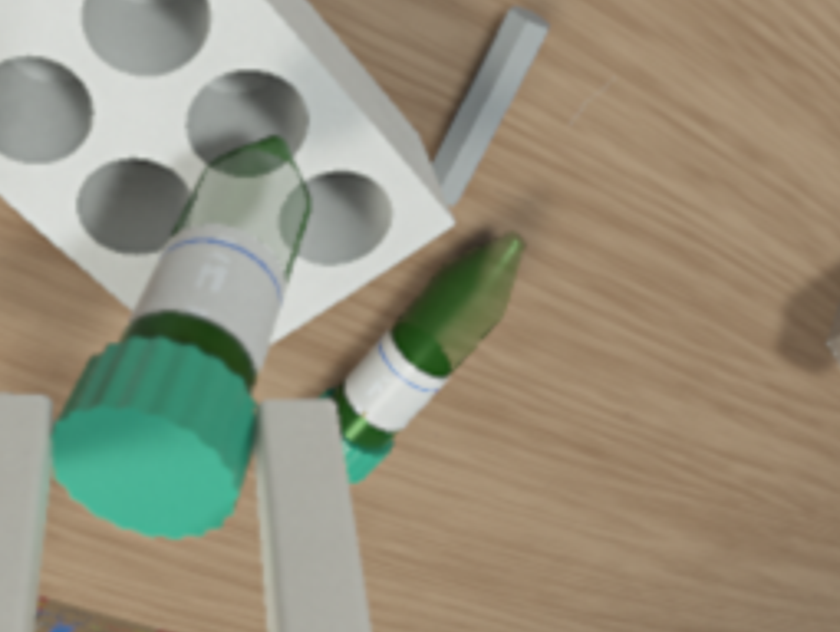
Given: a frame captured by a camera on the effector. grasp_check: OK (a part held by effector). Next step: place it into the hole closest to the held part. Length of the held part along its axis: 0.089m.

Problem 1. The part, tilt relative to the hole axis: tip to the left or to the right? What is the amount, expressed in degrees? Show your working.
Tip at (275, 146)
50 mm back along its center line: (212, 300)
If it were straight, that would be at (301, 300)
The difference has a component of 87.4 px to the left
At about 6.14 px/mm, that's 87.4 / 6.14 = 14.2 mm
Its back end leans asin(14.2 / 50) = 16° that way, so its tip points to the right
Answer: right, 16°
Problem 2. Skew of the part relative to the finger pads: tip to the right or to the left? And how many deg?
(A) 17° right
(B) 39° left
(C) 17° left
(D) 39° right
A
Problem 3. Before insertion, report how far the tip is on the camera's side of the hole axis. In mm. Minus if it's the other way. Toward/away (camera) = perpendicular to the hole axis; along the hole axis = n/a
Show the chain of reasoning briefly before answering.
Tip at (275, 146), hole at (247, 124)
Gap along the axis ≈ 2.7 mm
Pushed straight in, it lands at (273, 140)
Its miss has a component of 19.1 px further from the camera
Scale that way ≈ 4.25 px/mm
Offset = 19.1 / 4.25 = 4.5 mm
Answer: -4.5
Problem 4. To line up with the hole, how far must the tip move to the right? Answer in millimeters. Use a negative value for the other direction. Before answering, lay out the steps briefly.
Tip at (275, 146), hole at (247, 124)
Gap along the axis ≈ 2.7 mm
Pushed straight in, it lands at (273, 140)
Its miss has a component of 23.9 px to the right
Scale that way ≈ 4.87 px/mm
Offset = 23.9 / 4.87 = 4.9 mm
Answer: -4.9
